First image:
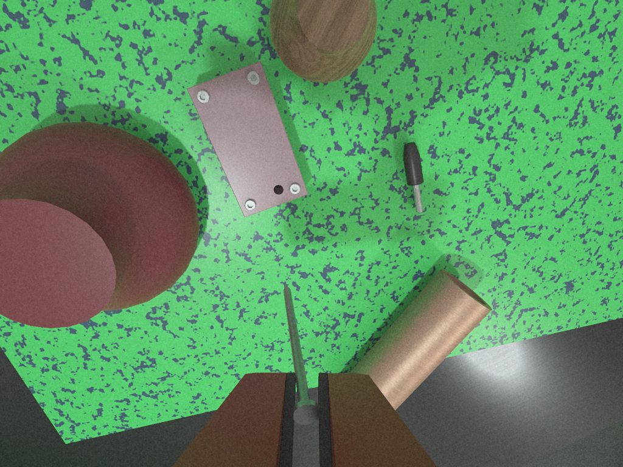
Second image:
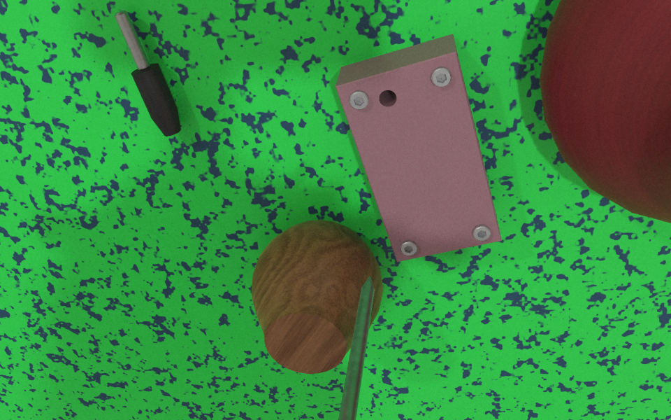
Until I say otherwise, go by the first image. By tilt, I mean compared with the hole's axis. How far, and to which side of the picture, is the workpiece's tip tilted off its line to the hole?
2° to the left
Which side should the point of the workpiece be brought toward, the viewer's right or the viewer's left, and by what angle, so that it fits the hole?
The viewer's right, 2°
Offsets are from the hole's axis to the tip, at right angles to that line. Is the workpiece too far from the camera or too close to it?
Too far from the camera, by 4.4 mm.
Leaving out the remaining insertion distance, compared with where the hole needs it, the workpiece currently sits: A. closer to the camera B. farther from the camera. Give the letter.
B
